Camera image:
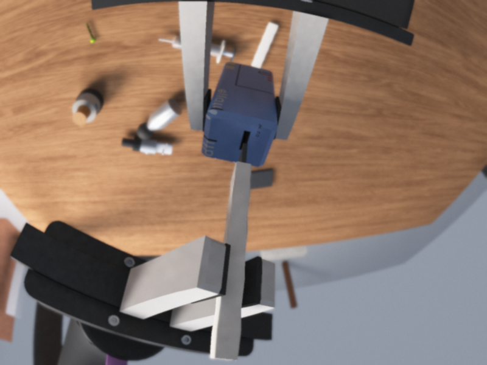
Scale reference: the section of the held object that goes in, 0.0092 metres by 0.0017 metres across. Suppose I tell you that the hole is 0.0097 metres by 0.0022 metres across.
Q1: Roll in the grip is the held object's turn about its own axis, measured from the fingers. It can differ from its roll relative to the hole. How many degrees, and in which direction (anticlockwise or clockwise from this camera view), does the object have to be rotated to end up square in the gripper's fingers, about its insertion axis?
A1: 26°, clockwise

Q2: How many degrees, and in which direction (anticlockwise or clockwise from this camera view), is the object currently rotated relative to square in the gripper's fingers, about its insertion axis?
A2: 26°, anticlockwise

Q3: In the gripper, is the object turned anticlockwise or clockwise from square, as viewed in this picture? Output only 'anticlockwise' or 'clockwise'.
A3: anticlockwise
